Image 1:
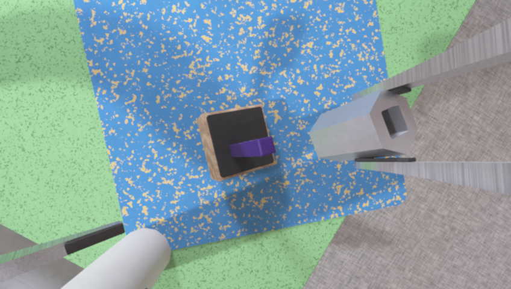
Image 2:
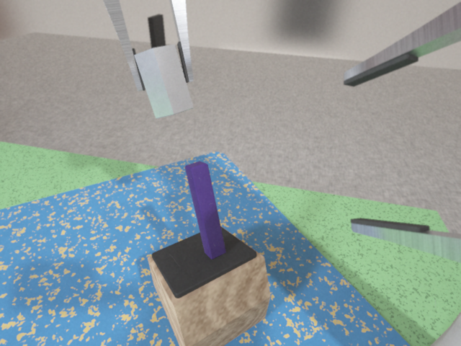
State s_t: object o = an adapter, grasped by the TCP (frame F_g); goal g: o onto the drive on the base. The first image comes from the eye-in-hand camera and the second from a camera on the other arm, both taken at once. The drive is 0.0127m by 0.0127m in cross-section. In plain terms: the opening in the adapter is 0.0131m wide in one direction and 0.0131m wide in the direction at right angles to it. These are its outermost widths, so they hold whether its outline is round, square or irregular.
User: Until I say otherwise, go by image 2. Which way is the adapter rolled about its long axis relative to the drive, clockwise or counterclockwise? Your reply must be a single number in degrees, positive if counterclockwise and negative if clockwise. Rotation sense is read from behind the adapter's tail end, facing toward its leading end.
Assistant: 6.8
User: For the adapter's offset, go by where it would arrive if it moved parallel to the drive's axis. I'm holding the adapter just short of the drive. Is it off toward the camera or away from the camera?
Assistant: It's off away from the camera.
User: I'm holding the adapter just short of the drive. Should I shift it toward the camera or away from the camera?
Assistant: I should shift it toward the camera.
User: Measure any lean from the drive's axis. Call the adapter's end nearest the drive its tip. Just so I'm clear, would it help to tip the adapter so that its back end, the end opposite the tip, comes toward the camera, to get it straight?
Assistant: No
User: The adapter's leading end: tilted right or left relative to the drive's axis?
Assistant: Right
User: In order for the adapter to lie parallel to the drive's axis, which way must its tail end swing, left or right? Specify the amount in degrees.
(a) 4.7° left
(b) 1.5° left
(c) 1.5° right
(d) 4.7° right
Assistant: d
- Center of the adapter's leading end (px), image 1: (329, 138)
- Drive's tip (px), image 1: (267, 146)
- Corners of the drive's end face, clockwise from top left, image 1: (259, 140), (271, 137), (275, 151), (262, 154)
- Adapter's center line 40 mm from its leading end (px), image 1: (389, 122)
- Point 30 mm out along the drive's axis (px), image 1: (290, 143)
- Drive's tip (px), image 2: (195, 164)
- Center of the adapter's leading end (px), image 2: (175, 112)
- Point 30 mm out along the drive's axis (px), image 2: (186, 120)
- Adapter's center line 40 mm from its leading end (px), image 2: (157, 54)
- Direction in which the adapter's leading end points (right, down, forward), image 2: [0.25, 0.91, 0.33]
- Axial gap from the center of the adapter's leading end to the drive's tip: 35 mm
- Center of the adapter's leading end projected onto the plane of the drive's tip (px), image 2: (185, 158)
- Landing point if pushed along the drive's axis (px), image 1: (296, 142)
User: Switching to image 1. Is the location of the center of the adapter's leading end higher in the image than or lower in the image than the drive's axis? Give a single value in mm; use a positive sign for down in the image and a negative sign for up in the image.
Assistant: 0
